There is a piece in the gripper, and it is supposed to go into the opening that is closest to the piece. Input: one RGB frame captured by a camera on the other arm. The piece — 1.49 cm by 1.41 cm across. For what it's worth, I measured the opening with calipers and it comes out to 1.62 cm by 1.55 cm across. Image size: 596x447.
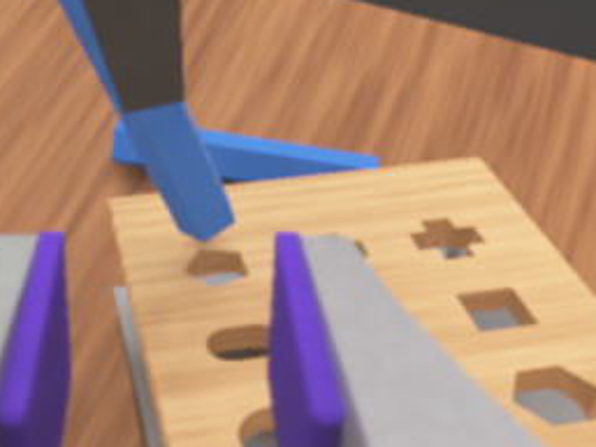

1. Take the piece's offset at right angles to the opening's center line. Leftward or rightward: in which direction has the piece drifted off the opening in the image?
Leftward
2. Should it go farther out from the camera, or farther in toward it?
Farther in toward the camera, 6.8 mm.
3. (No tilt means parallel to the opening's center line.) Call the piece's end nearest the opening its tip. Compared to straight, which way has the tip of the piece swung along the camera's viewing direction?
Away from the camera
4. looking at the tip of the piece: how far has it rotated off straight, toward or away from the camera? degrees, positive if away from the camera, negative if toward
+8°
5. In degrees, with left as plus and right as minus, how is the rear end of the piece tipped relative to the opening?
+20°
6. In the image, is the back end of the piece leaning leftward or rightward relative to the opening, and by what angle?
Leftward, 20°
